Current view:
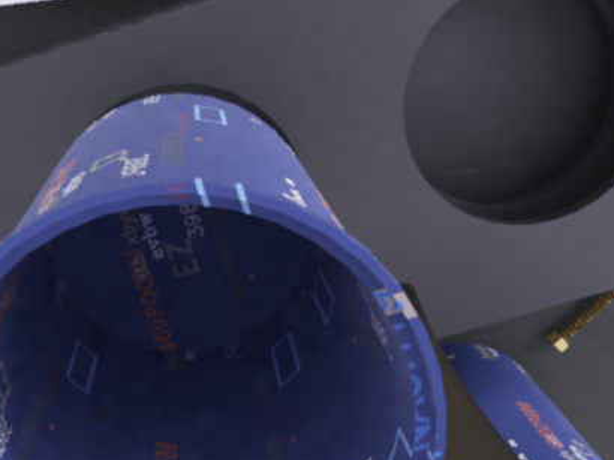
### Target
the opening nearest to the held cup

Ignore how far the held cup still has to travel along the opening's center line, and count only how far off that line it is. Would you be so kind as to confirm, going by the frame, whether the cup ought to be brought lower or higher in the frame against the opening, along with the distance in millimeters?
Lower, 3.6 mm

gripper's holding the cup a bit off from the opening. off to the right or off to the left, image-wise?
to the left

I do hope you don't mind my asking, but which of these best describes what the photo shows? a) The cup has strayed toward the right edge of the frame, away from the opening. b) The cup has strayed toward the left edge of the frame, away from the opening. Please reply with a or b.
b
